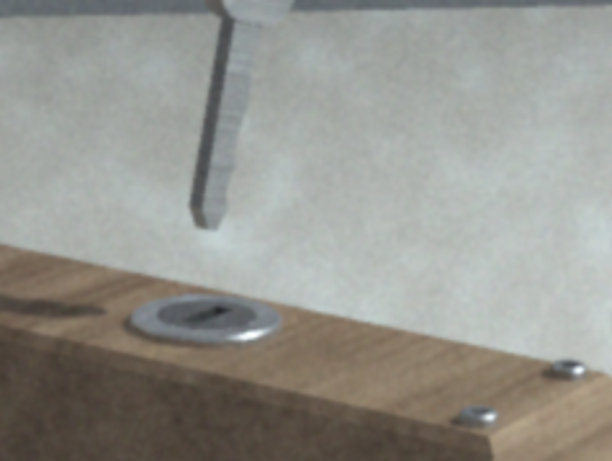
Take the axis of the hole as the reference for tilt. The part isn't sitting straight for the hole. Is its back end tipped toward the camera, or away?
Away
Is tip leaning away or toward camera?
toward
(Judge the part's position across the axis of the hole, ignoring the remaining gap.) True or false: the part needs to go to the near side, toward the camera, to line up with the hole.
True
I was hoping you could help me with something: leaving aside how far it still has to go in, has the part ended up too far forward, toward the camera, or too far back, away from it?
back
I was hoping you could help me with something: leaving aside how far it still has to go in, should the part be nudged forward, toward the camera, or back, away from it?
forward
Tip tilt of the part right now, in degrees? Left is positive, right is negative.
+8.7°
